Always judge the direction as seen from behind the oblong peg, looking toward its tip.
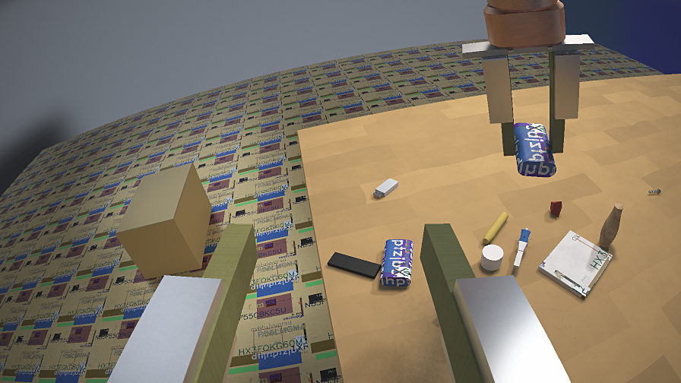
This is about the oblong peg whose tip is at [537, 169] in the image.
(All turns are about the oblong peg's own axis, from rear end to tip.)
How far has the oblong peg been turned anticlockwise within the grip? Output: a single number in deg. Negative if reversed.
9
